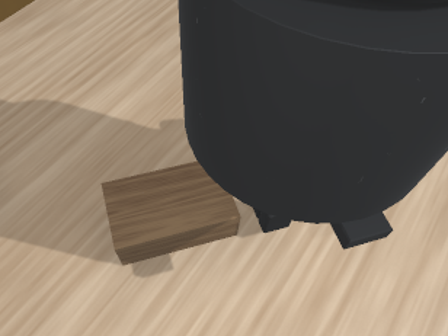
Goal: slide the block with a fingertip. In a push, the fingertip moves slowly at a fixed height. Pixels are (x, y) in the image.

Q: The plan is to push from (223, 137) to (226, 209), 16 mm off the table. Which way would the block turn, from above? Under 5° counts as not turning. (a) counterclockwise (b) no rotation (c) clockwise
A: c
